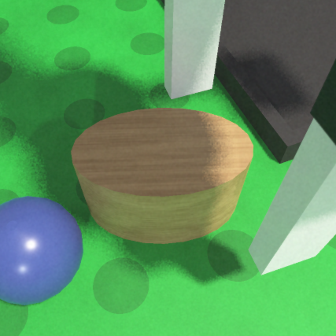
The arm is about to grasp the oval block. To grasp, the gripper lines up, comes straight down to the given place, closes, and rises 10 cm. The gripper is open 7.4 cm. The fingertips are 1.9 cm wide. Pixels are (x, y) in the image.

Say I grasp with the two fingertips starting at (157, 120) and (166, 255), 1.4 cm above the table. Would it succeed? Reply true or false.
true
